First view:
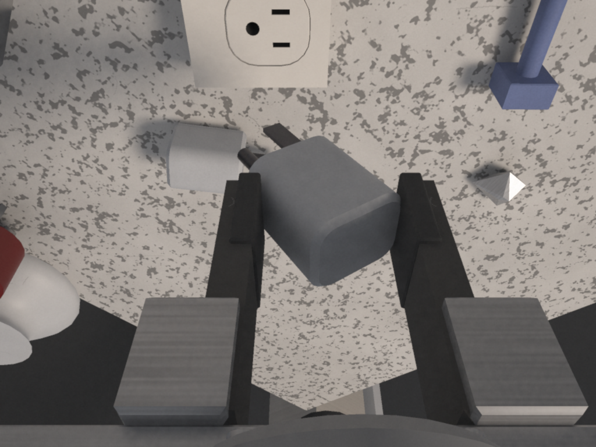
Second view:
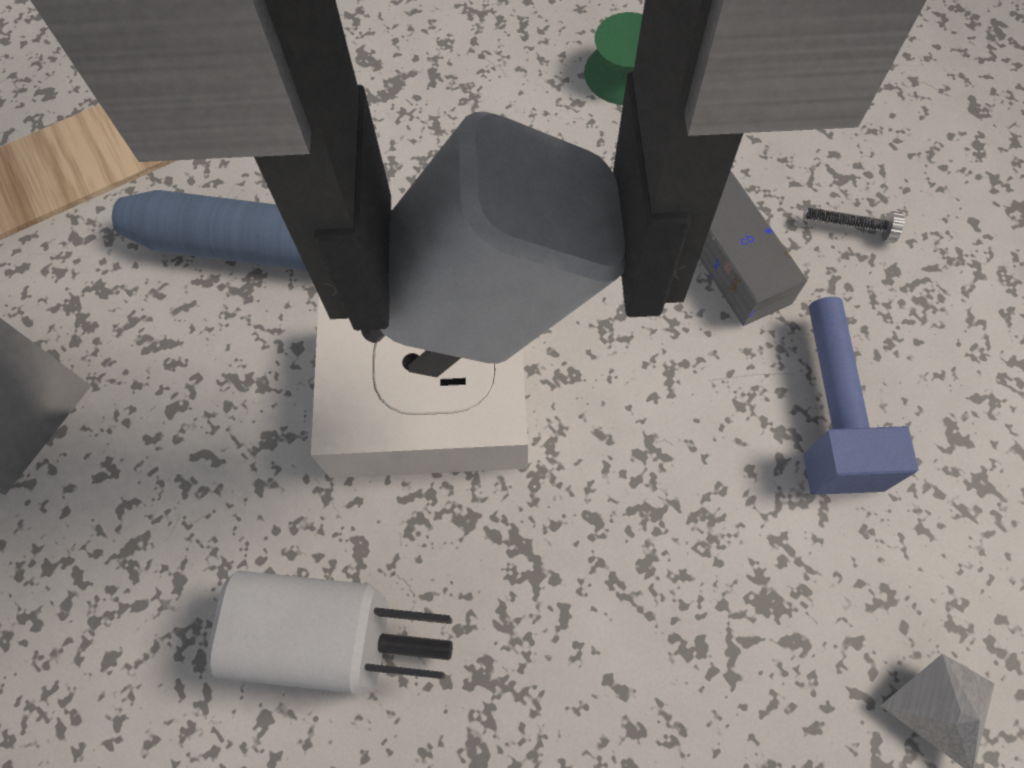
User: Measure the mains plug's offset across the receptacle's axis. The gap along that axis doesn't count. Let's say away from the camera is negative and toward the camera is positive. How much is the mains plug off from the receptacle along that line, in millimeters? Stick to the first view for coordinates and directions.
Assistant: -18 mm
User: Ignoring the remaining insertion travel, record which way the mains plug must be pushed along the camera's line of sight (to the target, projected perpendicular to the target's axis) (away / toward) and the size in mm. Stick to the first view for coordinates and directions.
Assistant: Toward, 18 mm
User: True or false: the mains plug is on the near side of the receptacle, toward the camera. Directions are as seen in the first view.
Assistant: False
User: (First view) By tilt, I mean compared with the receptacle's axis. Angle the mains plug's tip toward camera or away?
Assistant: toward
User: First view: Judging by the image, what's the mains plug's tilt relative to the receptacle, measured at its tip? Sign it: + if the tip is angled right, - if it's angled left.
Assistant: -32.5°
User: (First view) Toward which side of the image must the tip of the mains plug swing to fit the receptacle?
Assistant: Right
